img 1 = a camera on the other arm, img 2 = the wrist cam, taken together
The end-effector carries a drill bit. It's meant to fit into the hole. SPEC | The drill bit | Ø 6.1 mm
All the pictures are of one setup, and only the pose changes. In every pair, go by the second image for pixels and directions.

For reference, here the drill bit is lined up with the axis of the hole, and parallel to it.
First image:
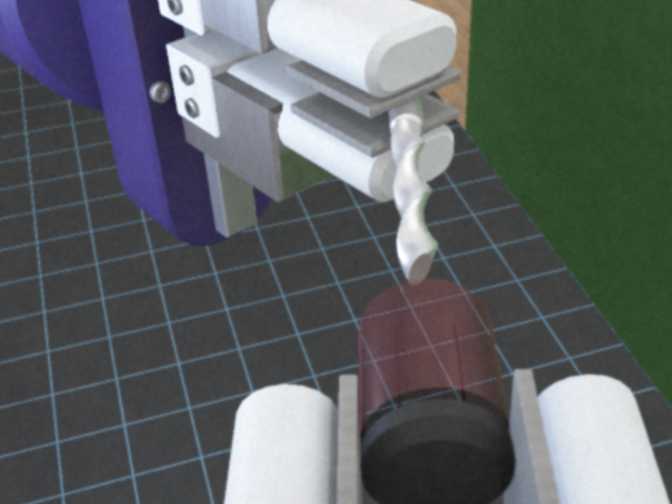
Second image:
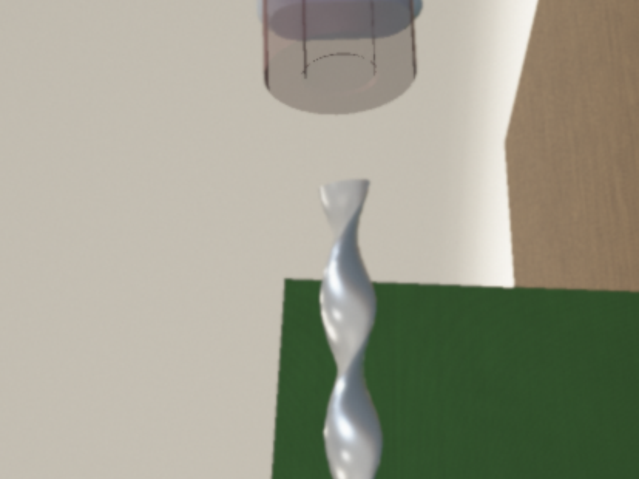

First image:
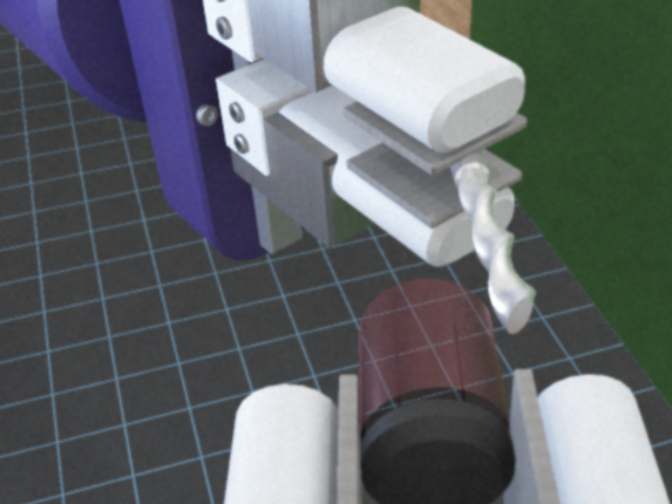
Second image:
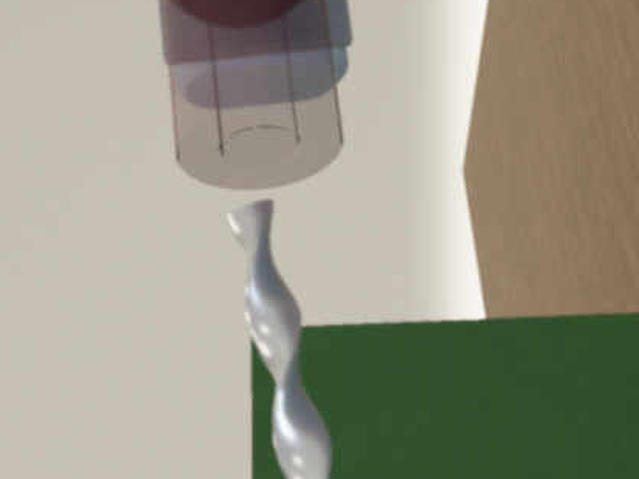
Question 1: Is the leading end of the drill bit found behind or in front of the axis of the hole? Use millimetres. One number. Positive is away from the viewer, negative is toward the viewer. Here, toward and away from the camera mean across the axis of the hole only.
12.4
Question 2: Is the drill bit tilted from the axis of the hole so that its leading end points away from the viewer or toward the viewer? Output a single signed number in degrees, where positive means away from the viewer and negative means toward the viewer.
3

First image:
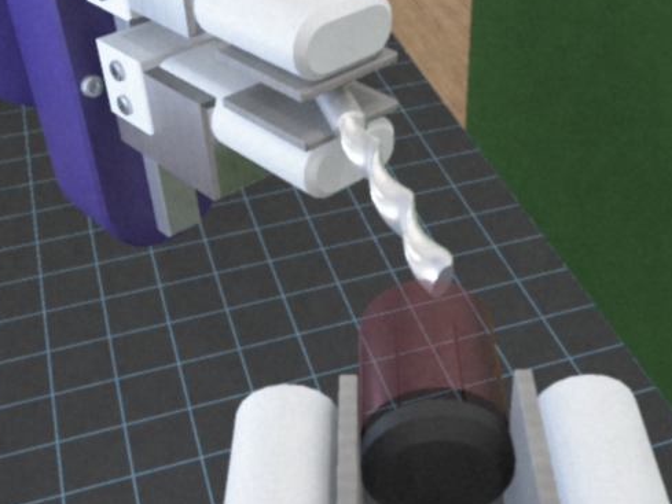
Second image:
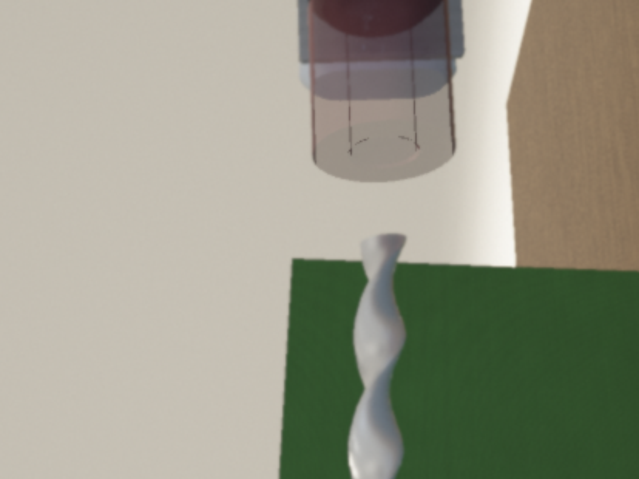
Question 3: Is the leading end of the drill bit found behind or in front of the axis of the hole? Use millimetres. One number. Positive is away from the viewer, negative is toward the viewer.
3.0
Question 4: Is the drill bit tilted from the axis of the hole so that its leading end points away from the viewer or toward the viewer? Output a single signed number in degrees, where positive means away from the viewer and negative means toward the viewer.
18

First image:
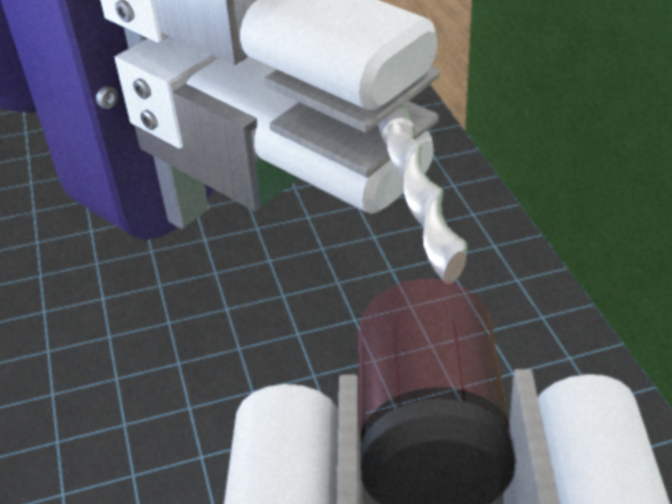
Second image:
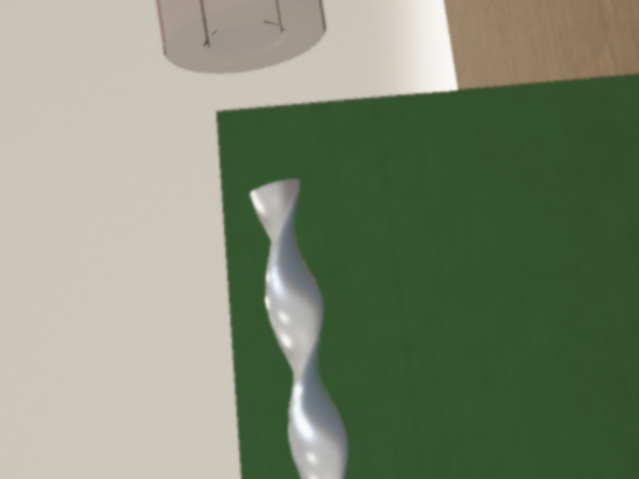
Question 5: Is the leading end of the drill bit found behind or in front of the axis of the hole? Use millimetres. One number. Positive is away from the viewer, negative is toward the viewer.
5.1
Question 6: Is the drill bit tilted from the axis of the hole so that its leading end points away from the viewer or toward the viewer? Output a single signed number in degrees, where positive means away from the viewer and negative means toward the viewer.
9

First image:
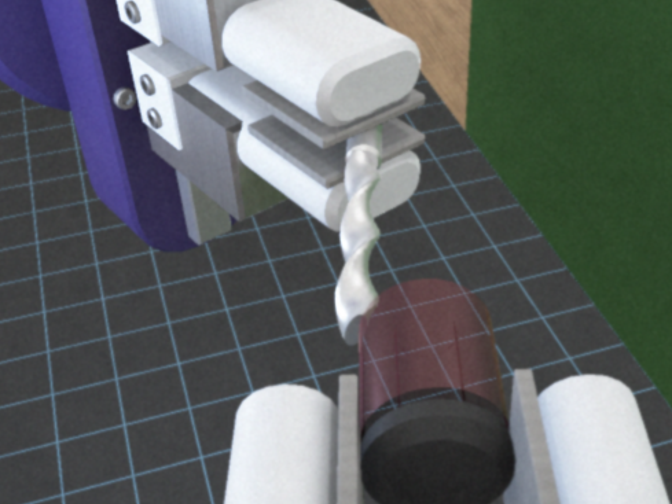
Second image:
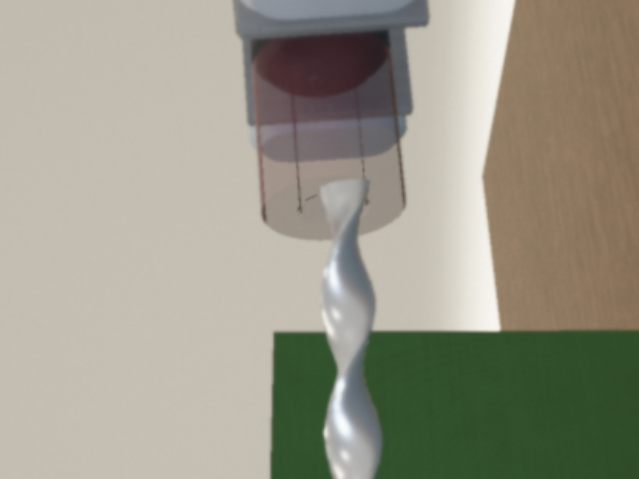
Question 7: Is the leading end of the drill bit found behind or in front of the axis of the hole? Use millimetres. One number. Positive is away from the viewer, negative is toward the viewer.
-9.1
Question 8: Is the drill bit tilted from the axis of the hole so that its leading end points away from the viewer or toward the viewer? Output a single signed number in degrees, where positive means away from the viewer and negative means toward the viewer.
-2

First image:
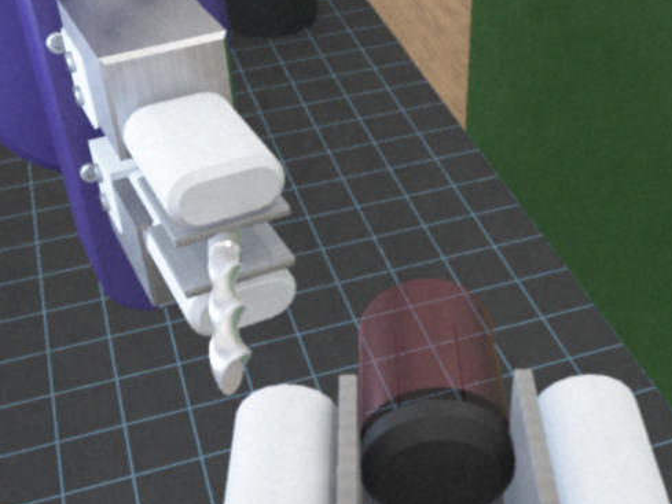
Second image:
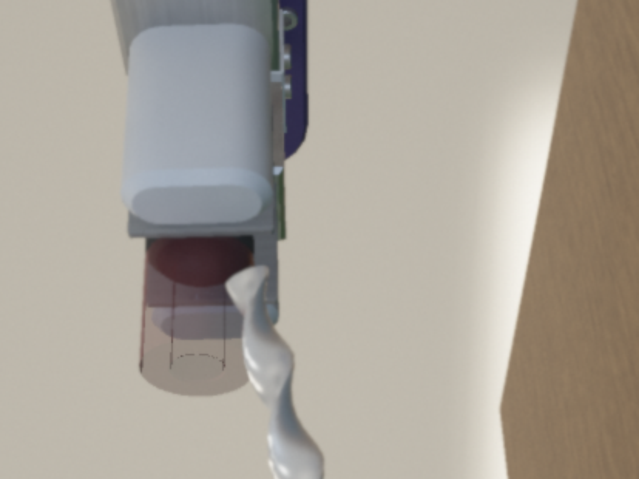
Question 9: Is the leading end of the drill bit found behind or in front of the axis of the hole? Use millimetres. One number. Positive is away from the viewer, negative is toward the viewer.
-27.6
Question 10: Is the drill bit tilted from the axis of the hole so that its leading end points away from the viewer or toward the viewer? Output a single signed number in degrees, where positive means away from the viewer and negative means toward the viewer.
10
